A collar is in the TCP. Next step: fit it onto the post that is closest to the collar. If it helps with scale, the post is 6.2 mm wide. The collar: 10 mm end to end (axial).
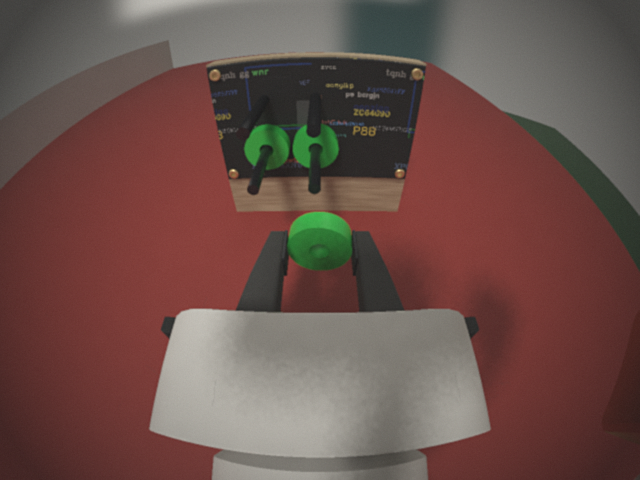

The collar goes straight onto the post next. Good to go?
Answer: No. Swing the collar's tail end 3 degrees right, pivoting on its leading end. Move the collar 3 mm left and 10 mm closer to the camera. Then slide it straight on.
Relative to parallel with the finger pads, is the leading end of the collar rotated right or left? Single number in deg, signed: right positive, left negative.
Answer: 3
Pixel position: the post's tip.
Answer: [314, 189]
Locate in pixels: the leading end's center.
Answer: [320, 234]
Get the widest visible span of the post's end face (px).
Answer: 13
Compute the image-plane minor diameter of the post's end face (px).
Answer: 10
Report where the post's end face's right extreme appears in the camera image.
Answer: [320, 189]
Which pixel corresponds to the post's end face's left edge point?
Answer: [307, 189]
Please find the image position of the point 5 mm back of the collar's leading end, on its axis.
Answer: [320, 243]
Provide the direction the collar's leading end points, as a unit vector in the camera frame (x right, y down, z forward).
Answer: [0.06, -0.73, 0.68]
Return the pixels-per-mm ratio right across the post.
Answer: 2.1
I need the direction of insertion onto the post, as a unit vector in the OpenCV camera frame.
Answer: [0.00, -0.73, 0.69]
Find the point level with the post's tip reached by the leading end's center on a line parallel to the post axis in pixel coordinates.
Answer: [320, 204]
